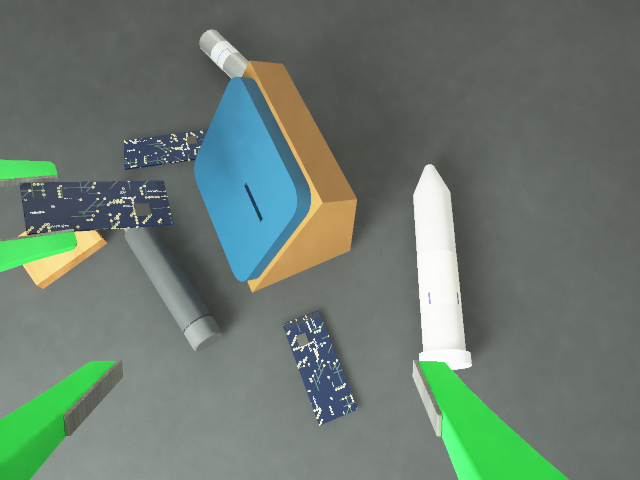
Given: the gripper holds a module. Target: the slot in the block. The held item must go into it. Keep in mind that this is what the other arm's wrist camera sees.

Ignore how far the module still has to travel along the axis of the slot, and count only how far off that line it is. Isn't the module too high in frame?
Yes

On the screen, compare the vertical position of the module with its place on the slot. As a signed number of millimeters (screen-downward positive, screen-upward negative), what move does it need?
+3.6 mm

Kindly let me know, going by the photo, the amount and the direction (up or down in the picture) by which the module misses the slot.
Up, 3.6 mm

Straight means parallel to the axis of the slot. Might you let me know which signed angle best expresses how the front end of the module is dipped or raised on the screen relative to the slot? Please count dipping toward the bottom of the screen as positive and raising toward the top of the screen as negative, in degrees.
+2.5°

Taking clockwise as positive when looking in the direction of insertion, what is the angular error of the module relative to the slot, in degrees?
9.4°

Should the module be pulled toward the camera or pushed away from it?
pushed

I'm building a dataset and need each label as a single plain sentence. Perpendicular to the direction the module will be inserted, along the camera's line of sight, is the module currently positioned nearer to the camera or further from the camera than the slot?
It is positioned nearer to the camera.

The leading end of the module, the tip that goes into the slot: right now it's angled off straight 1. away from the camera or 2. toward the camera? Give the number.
2

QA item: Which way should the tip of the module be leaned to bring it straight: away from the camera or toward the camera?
The tip should be leaned 1.8° away from the camera.

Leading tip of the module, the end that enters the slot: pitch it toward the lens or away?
Away
